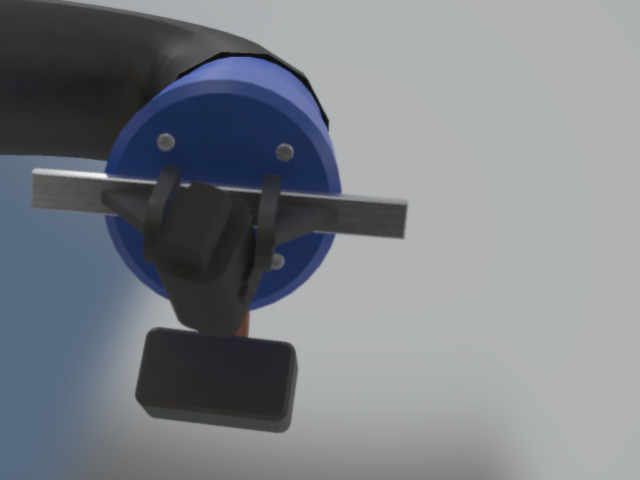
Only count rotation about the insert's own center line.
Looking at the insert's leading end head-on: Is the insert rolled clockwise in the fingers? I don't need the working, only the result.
Yes
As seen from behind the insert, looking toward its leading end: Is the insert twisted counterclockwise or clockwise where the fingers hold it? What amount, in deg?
Counterclockwise, 17°
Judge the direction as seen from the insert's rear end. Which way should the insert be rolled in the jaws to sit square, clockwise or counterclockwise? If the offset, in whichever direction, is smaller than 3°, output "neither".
Clockwise
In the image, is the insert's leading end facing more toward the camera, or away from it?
Toward
